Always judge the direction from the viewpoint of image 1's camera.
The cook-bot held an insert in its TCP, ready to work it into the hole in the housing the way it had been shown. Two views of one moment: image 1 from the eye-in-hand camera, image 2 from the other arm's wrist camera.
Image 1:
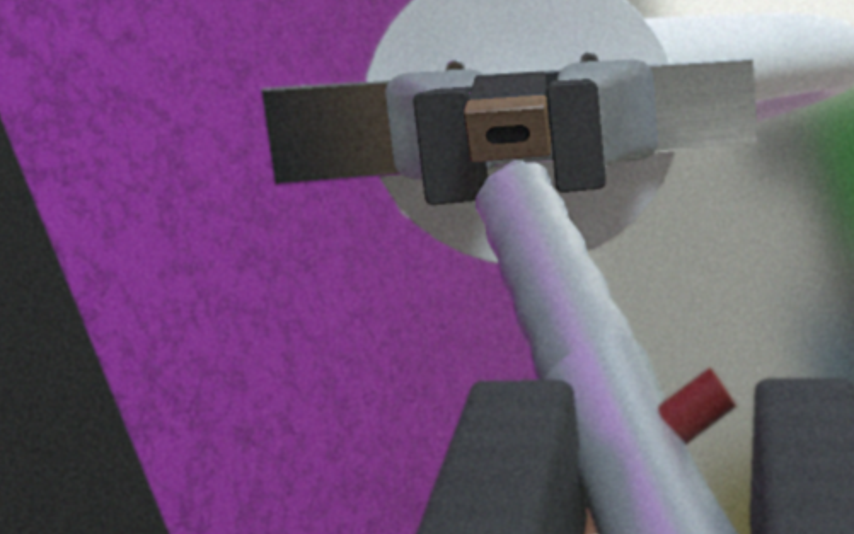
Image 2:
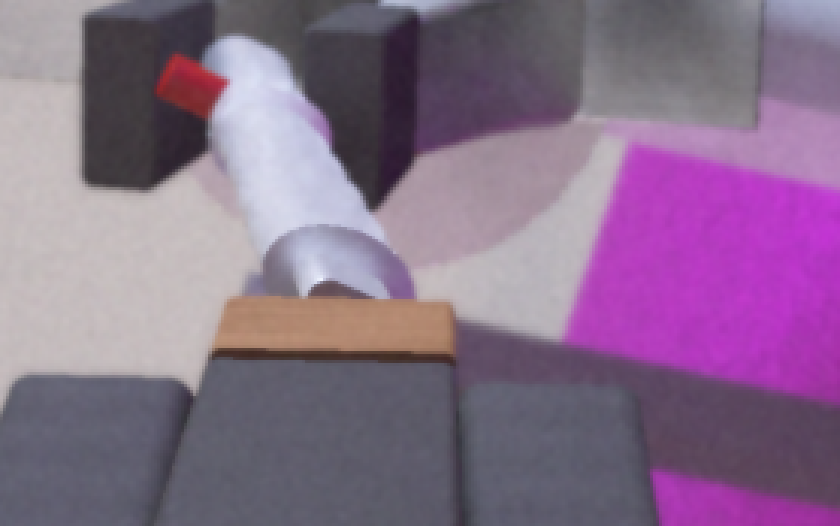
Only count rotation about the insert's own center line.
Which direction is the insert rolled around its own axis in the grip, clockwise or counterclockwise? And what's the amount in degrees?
counterclockwise, 26 deg
